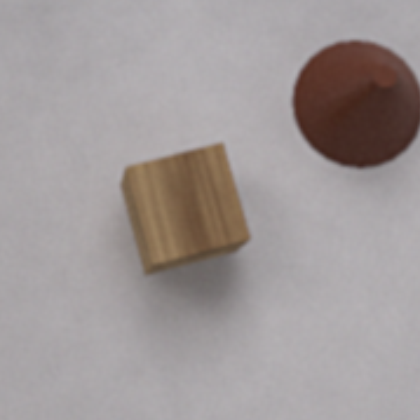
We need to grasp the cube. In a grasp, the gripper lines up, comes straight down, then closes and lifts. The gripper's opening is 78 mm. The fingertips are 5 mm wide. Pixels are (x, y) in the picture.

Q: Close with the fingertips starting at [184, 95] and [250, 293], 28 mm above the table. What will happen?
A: It's held firmly, and lifts cleanly.
